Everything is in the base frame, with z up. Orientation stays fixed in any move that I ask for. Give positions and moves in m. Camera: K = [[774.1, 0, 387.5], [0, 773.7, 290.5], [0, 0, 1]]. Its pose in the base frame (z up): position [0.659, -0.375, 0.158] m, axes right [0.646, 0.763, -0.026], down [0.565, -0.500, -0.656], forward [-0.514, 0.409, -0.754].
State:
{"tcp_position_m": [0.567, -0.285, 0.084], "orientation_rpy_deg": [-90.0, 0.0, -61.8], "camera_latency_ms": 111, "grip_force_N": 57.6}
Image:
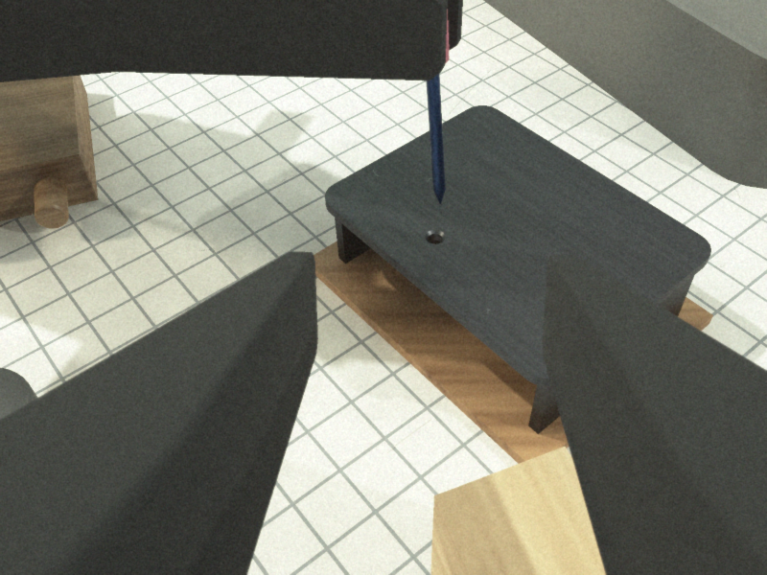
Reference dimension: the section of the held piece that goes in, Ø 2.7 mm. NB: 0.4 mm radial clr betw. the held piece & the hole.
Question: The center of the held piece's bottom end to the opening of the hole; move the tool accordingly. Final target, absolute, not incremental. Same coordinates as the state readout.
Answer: [0.565, -0.285, 0.072]
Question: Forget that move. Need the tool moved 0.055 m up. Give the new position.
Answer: [0.567, -0.285, 0.139]
